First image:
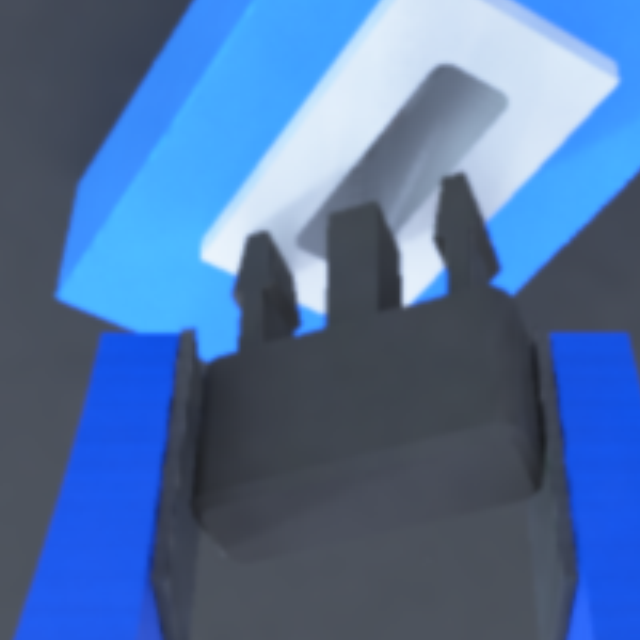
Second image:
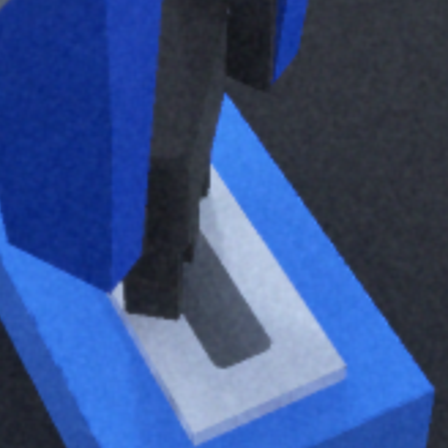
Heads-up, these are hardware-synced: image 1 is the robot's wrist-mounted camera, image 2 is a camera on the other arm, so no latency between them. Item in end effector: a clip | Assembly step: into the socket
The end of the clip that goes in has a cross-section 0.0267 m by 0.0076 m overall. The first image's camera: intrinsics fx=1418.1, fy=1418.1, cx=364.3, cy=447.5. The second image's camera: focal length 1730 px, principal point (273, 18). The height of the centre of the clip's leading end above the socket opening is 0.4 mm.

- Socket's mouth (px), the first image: (396, 175)
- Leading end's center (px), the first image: (365, 230)
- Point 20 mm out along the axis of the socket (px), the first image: (398, 319)
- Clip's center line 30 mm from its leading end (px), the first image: (365, 451)
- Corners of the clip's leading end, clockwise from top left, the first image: (243, 235), (465, 170), (487, 225), (273, 286)
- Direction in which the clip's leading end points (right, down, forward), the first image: [0.00, -0.76, 0.65]
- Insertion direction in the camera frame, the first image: [0.01, -0.77, 0.63]
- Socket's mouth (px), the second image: (199, 284)
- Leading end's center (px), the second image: (168, 246)
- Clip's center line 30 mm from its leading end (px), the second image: (168, 101)
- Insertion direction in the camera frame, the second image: [-0.02, 0.72, 0.69]
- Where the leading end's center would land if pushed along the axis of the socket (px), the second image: (168, 248)
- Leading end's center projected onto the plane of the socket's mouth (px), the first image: (365, 227)
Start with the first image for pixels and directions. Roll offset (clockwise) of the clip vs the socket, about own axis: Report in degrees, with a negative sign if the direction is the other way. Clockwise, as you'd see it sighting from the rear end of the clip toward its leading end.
+37
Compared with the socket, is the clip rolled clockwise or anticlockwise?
Clockwise
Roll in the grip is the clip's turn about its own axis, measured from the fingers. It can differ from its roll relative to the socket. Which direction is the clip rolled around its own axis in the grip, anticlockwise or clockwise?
Anticlockwise
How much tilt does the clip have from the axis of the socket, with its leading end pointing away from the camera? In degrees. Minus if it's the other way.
+2
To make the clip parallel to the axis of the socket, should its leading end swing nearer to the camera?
Yes
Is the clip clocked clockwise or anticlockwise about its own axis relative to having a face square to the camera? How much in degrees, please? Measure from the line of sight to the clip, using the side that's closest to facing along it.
Anticlockwise, 21°
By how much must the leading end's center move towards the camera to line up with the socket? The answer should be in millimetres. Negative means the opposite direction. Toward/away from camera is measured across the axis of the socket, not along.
+6.9
